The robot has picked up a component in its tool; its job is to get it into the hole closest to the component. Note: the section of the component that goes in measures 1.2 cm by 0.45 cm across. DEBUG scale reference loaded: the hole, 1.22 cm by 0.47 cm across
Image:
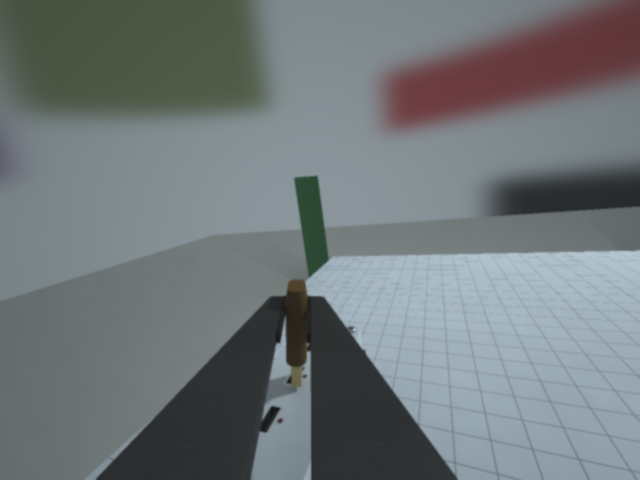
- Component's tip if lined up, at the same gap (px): [294, 371]
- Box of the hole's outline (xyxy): [285, 366, 304, 384]
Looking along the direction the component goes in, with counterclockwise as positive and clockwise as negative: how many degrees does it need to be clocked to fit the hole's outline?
-21.3°
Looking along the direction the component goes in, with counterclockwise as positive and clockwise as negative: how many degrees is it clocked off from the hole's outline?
21.3°
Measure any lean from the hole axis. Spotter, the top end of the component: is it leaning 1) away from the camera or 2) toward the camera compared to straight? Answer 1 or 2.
2
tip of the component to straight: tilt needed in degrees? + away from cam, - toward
-4.0°
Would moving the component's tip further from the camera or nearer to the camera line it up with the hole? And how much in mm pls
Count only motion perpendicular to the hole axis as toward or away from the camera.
5 mm further
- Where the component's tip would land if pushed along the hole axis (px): [297, 381]
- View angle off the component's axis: 49.1 deg
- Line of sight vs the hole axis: 53.1 deg
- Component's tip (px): [296, 377]
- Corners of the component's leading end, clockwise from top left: [292, 368], [302, 368], [301, 387], [291, 387]
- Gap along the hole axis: 2 mm
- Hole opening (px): [295, 375]
